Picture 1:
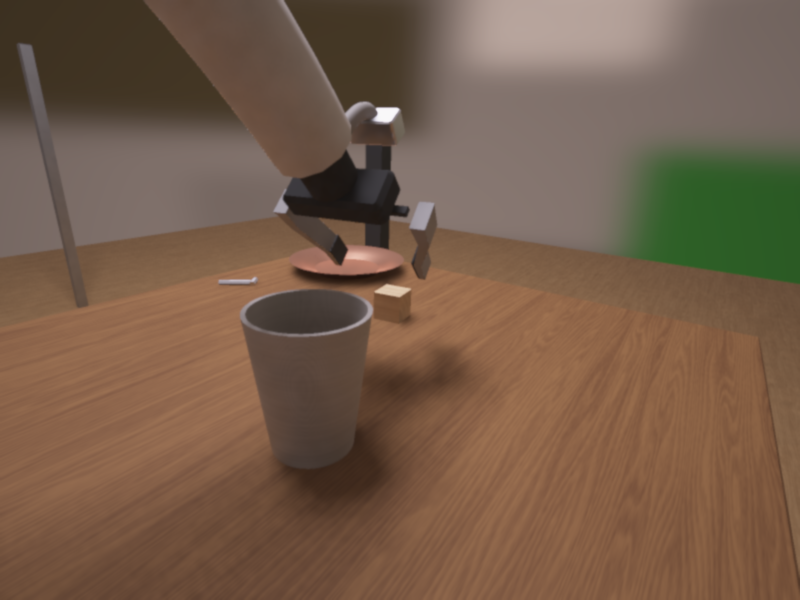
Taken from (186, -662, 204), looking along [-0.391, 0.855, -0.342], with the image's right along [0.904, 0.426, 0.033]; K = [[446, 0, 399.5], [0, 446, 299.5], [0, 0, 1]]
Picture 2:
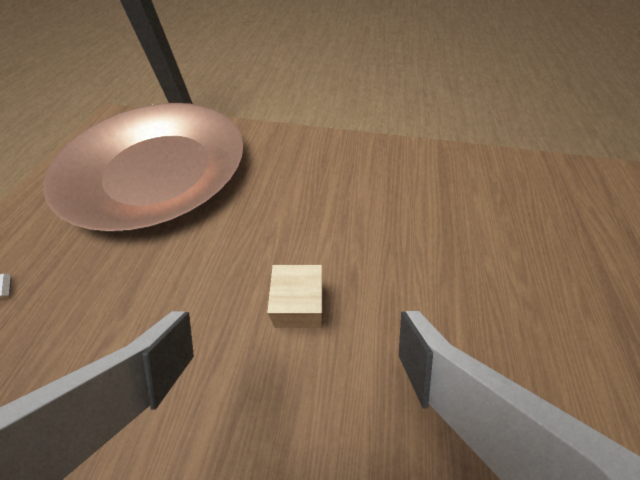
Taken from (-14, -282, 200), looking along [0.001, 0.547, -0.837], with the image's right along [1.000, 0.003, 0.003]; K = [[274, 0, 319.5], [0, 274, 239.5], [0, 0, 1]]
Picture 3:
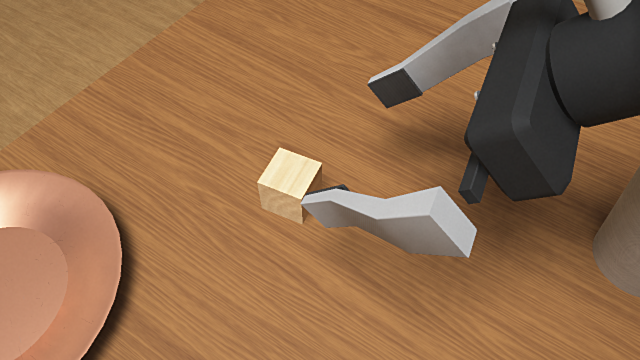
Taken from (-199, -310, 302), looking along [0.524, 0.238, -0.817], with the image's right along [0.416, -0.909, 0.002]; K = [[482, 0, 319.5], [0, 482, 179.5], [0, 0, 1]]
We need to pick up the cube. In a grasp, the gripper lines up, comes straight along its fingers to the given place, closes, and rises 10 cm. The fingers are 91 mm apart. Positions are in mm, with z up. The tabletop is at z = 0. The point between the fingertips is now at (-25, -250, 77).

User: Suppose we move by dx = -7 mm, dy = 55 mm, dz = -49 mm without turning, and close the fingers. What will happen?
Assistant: It's held firmly, and lifts cleanly.

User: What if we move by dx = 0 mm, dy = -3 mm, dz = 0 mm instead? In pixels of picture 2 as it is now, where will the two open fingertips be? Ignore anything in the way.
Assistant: (190, 340) and (400, 340)

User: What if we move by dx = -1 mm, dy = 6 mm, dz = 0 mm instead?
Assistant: (193, 320) and (395, 320)

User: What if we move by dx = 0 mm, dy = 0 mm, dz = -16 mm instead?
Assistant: (204, 342) and (391, 342)

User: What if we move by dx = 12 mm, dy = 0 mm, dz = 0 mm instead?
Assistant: (220, 334) and (427, 333)

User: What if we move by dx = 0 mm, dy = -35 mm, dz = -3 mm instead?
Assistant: (171, 429) and (411, 428)

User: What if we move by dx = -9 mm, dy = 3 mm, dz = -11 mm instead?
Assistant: (182, 333) and (373, 333)

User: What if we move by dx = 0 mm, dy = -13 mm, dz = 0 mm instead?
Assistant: (184, 366) and (404, 365)

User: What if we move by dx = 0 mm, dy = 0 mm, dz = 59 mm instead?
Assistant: (104, 275) and (454, 275)
